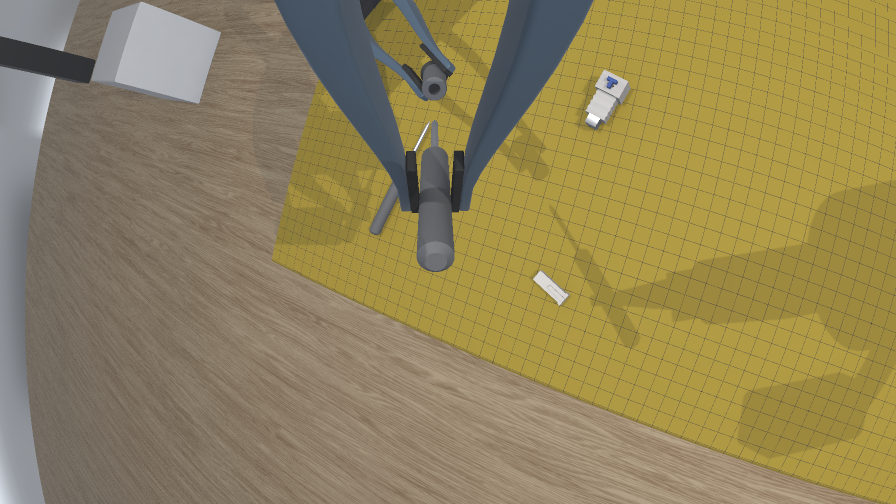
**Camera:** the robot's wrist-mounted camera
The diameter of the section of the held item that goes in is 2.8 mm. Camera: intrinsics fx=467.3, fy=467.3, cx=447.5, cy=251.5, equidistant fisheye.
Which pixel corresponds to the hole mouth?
(434, 89)
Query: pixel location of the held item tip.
(434, 120)
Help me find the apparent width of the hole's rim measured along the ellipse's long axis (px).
12
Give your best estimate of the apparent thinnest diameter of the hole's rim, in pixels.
11
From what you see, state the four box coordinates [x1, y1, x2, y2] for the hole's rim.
[428, 83, 440, 94]
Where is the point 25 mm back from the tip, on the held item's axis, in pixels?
(434, 142)
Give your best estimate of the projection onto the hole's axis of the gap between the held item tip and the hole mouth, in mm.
16.0
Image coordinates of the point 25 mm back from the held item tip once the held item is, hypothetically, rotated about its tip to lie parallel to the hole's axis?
(434, 142)
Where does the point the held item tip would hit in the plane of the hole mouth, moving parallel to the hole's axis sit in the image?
(434, 108)
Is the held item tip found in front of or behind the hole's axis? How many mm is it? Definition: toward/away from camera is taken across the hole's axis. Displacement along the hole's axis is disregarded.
9.7 mm behind
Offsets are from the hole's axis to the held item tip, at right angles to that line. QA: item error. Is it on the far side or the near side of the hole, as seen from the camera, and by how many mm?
Far side, 9.7 mm
